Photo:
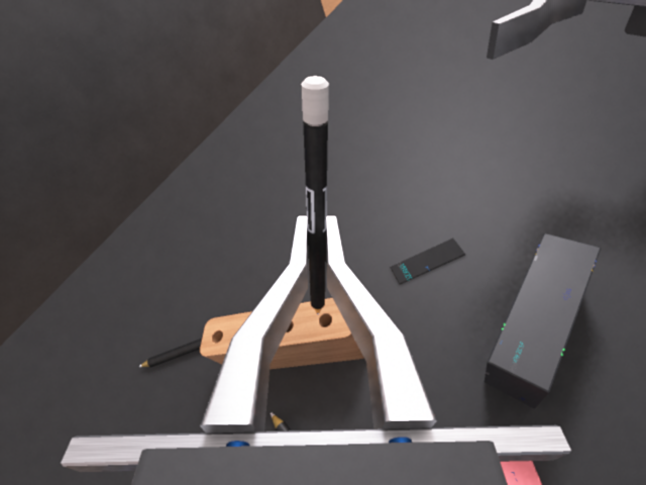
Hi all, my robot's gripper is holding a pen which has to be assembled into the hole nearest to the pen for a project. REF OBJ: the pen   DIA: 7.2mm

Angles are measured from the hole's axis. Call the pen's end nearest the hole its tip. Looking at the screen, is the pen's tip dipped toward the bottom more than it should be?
Yes

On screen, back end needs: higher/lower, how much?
Lower, 7.8°

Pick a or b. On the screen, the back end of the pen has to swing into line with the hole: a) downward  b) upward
a

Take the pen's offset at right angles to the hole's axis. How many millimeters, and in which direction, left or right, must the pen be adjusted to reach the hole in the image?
1.4 mm, left

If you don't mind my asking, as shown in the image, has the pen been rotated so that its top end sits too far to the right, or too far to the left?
Its top end sits 19.9° too far to the right.

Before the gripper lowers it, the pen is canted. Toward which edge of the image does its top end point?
Right

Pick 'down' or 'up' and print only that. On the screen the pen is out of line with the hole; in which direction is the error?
down
